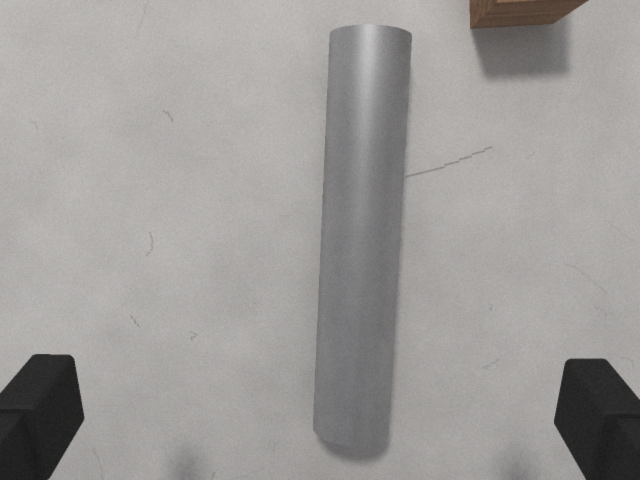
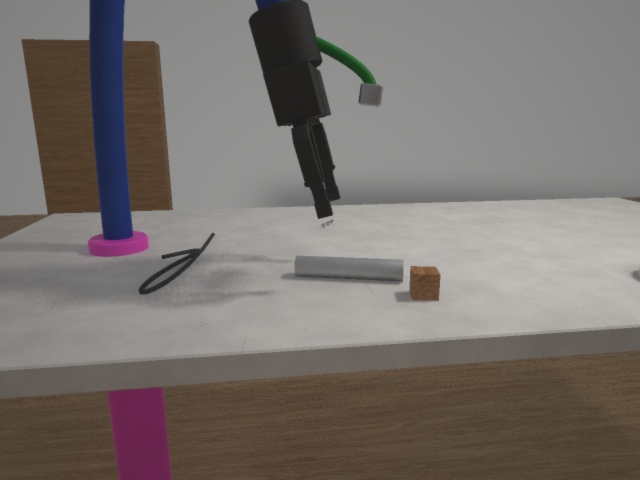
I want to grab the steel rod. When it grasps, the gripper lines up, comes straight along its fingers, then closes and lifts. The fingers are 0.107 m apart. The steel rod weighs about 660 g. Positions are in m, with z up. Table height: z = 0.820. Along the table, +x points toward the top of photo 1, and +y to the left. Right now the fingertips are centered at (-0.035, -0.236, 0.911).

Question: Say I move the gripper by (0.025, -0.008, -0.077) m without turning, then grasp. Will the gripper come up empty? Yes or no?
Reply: No

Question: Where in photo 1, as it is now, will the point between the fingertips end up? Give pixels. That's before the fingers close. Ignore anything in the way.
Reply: (341, 240)

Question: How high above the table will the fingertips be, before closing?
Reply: 0.014 m
